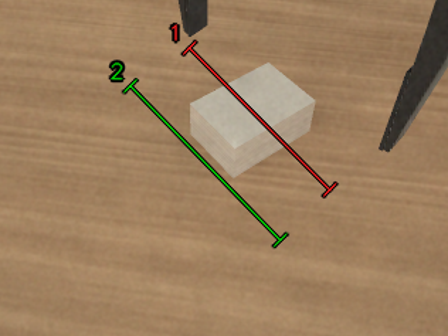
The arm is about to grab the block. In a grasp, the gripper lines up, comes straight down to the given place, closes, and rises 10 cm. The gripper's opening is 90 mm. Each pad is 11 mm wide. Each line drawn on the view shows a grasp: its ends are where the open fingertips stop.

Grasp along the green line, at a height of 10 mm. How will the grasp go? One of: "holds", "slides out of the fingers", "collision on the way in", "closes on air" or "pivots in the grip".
closes on air
